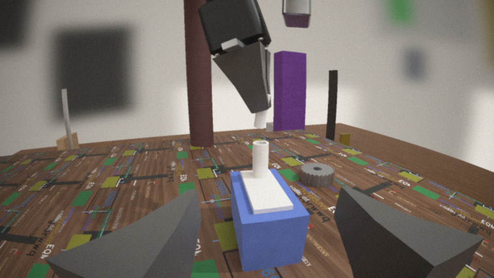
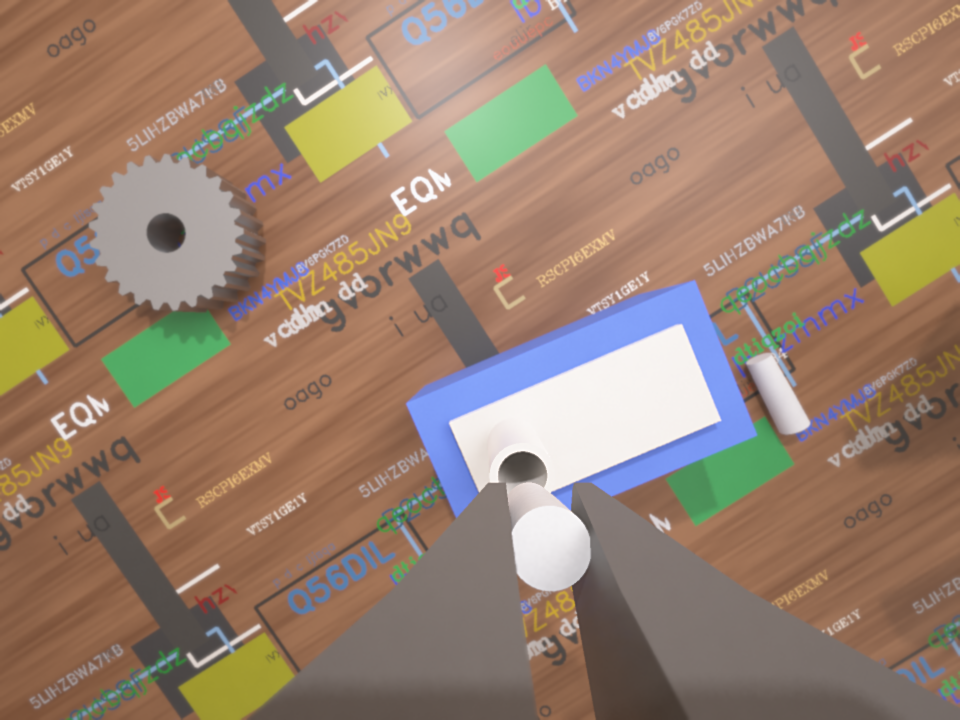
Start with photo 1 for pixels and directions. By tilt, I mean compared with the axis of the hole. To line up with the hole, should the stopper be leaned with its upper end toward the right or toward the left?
Its upper end should be leaned toward the left.
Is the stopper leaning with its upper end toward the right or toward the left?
Its upper end is leaning toward the right.
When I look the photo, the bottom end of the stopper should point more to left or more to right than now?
right
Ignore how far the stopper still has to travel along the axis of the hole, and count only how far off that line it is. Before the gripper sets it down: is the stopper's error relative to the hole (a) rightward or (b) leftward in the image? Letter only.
b
